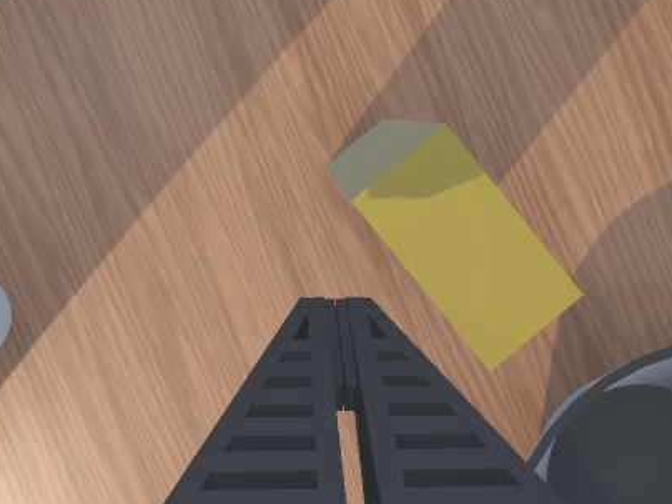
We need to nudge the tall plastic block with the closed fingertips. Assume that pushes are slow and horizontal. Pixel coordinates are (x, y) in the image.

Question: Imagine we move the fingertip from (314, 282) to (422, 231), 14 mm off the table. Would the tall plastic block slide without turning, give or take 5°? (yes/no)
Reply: no

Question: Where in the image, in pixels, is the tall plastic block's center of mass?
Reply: (423, 215)

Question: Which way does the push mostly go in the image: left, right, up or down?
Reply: right
